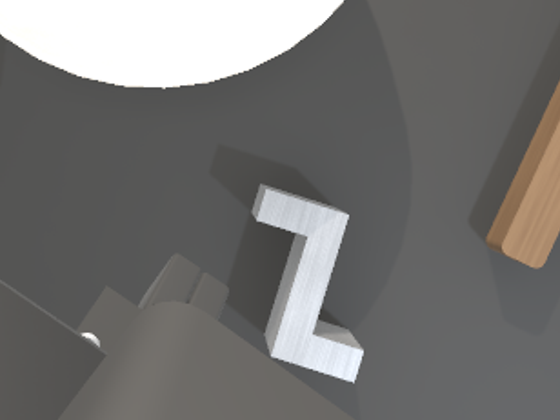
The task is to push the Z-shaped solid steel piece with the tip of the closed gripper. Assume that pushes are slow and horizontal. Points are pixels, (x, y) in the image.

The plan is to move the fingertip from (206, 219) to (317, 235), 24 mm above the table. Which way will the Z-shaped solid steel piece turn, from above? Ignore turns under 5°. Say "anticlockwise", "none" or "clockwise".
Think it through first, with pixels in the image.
In the image, it goes mostly right.
The center of mass is at (304, 277). Projected to the push's height, it's at (307, 281).
The push's line passes above the center of mass.
Pushing right, above the center of mass, turns it clockwise.
Answer: clockwise
